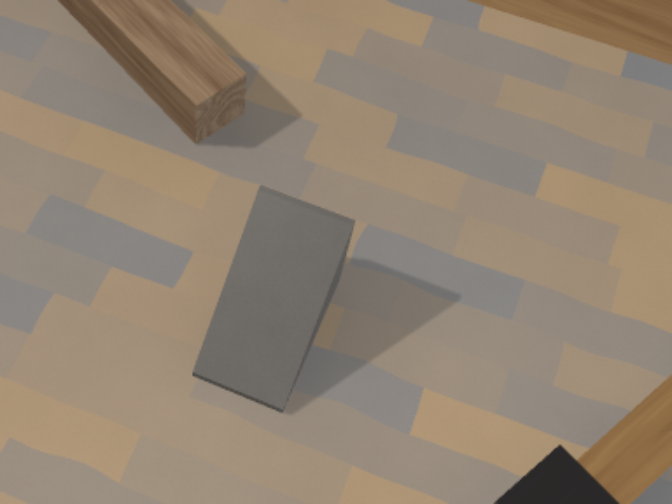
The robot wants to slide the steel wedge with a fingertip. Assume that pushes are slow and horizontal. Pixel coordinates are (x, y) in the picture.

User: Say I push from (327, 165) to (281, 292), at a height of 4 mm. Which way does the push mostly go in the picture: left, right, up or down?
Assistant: down

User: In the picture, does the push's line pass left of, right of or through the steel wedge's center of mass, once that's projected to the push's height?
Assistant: Through it

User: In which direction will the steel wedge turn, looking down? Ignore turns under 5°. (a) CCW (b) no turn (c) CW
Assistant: b
